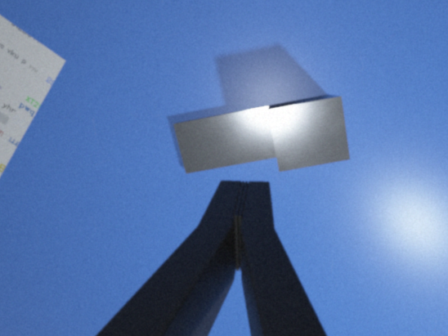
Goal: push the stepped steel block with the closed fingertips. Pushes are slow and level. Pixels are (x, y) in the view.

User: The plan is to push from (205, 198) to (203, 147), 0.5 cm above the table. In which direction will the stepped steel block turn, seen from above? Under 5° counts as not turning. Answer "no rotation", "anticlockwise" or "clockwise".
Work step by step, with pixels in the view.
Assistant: In the view, it goes mostly up.
The center of mass is at (287, 132). Projected to the push's height, it's at (286, 128).
The push's line passes left of the center of mass.
Pushing up, left of the center of mass, turns it clockwise.
Answer: clockwise
